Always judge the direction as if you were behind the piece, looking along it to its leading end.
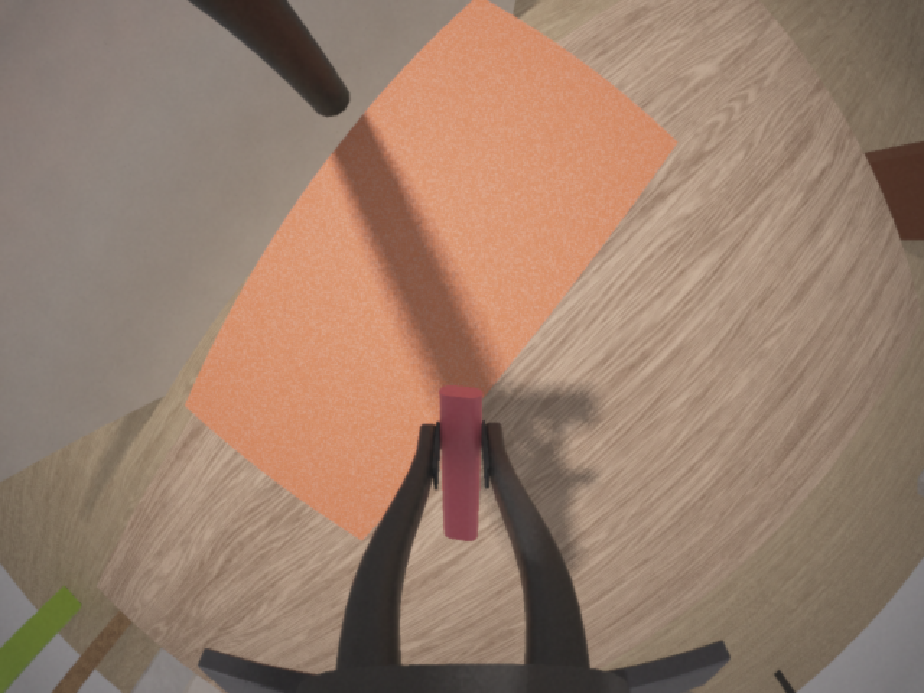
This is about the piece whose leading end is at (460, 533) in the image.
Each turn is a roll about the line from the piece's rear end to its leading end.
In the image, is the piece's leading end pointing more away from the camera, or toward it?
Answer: away
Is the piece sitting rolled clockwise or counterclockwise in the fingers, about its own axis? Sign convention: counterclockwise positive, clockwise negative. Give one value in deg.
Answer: -14
